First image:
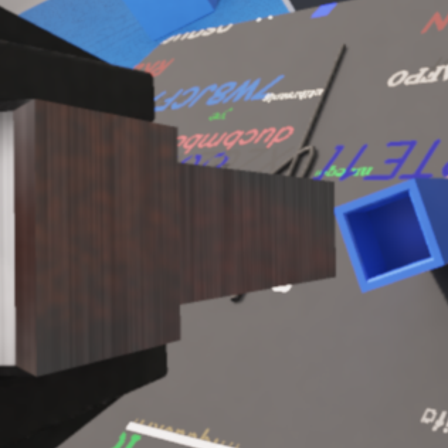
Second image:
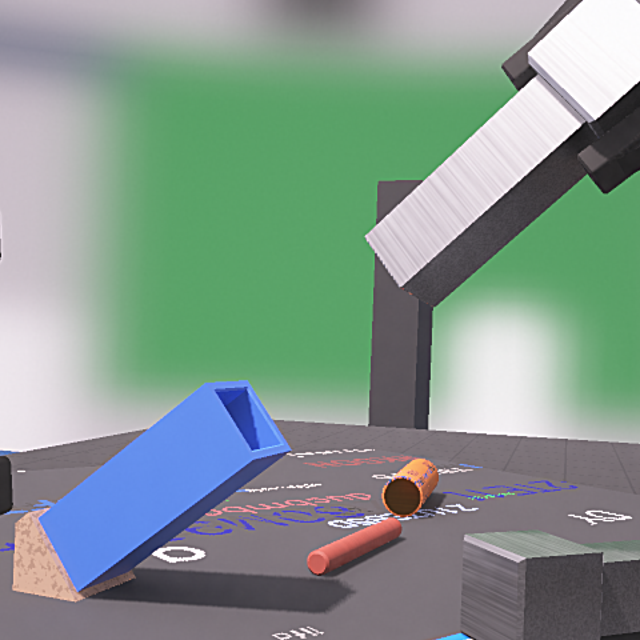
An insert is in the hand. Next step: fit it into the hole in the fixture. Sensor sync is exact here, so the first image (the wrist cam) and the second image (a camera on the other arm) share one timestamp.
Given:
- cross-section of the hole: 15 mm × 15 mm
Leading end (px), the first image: (292, 230)
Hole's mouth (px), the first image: (387, 236)
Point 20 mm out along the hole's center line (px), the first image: (357, 244)
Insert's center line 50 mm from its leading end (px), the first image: (61, 236)
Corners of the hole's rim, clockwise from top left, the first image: (345, 214), (408, 191), (431, 258), (368, 280)
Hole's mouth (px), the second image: (250, 417)
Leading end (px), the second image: (399, 273)
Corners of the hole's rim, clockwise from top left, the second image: (215, 390), (247, 388), (282, 443), (252, 449)
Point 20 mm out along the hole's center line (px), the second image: (318, 364)
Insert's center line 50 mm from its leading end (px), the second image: (594, 96)
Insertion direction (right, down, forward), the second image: [-0.75, 0.59, 0.29]
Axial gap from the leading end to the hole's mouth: 45.5 mm
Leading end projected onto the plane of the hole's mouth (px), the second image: (238, 399)
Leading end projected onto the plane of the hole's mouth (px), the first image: (379, 215)
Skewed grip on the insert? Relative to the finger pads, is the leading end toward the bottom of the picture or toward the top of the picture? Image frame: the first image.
Down
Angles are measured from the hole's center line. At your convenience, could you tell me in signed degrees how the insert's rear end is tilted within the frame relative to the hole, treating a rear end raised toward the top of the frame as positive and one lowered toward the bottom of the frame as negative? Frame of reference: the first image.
+3.7°
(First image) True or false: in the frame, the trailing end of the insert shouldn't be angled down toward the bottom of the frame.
False
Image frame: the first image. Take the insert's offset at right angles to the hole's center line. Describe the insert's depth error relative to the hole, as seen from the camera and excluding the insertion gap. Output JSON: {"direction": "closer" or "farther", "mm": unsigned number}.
{"direction": "farther", "mm": 0.9}
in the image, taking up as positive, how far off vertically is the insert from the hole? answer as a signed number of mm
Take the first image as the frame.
+4.7 mm
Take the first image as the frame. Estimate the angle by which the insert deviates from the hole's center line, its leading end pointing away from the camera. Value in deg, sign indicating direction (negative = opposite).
-1.3
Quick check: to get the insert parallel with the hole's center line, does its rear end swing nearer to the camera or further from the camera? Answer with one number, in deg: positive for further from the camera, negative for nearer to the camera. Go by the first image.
-1.3
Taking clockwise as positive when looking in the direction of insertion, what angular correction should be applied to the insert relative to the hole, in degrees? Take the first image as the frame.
-17.5°
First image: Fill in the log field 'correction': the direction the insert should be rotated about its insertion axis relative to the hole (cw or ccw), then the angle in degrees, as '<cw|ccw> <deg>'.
ccw 17.5
